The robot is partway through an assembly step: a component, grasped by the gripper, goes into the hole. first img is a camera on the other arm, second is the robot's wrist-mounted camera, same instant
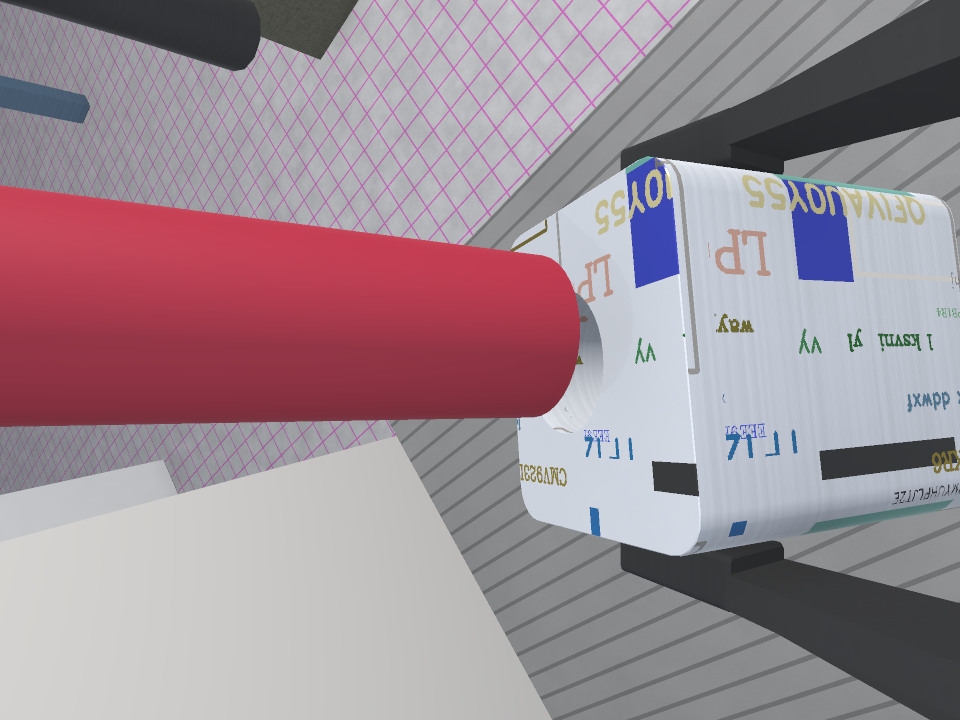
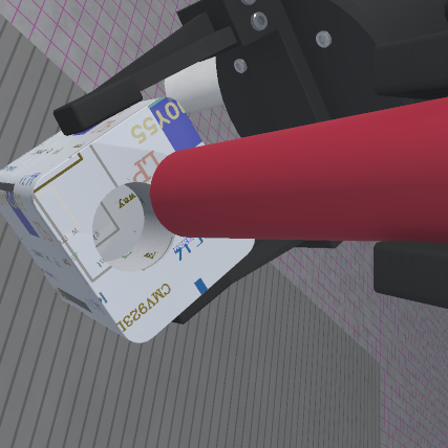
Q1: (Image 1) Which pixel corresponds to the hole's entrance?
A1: x=562, y=361

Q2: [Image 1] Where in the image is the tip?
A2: x=530, y=336

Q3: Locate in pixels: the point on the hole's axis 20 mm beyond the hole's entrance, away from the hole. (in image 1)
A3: x=436, y=364

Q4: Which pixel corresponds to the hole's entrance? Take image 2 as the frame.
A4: x=135, y=227

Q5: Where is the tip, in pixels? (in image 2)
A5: x=189, y=193

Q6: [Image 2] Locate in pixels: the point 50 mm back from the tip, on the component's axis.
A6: x=339, y=179

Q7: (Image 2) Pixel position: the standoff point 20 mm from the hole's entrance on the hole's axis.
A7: x=172, y=234

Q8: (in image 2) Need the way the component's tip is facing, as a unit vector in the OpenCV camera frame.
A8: [-0.56, 0.10, 0.82]

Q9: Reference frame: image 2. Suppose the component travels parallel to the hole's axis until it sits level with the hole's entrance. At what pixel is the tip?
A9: x=168, y=191

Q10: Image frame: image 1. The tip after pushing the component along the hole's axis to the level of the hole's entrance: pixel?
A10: x=606, y=336

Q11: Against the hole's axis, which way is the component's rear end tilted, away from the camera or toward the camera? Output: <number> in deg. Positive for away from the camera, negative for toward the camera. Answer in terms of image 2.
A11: 2.6

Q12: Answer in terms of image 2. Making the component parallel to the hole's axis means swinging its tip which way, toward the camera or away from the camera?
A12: away

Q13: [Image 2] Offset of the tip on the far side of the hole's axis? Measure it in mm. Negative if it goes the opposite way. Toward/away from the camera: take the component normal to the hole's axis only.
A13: 7

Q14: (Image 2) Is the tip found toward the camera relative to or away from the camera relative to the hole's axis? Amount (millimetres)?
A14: away, 7 mm

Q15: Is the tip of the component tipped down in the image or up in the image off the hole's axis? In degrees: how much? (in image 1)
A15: down, 2.6°

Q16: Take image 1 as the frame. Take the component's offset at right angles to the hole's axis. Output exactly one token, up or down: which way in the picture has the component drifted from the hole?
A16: up

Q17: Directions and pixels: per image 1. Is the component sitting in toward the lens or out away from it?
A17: in

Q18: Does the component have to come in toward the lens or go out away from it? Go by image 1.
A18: out
